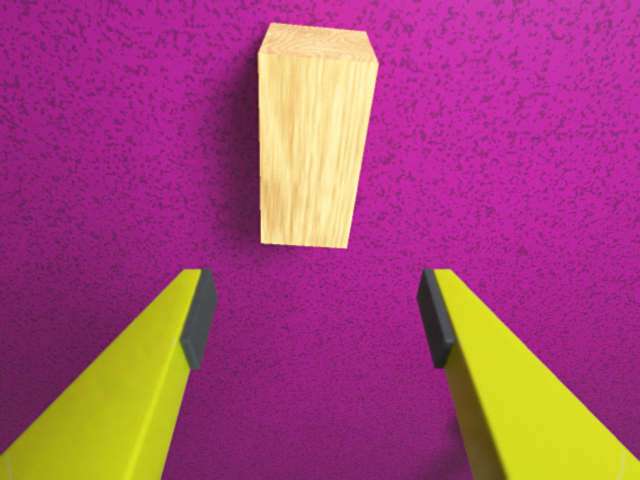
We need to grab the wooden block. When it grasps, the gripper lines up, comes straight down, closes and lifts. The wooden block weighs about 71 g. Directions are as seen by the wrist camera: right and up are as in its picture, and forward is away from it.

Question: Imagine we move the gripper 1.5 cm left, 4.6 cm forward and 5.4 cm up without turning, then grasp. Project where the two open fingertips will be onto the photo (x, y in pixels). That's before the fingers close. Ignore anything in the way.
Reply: (208, 123) and (347, 123)

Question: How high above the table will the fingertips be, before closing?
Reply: 3.0 cm

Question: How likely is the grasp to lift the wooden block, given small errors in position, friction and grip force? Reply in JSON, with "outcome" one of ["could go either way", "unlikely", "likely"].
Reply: {"outcome": "unlikely"}
